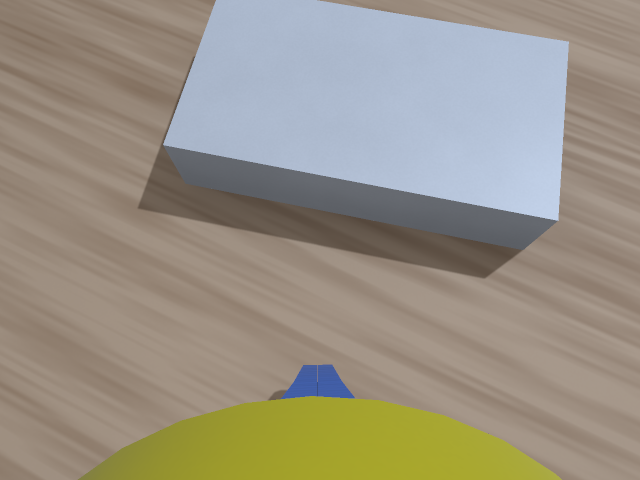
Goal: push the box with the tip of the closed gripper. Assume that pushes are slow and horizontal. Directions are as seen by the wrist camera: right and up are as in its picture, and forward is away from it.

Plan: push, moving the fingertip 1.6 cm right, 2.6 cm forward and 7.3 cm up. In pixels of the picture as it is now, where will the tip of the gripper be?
(361, 151)

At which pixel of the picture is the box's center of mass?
(370, 115)

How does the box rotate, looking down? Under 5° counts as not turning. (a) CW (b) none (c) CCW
b

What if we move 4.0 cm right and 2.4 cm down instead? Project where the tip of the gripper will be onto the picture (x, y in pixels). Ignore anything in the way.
(448, 449)
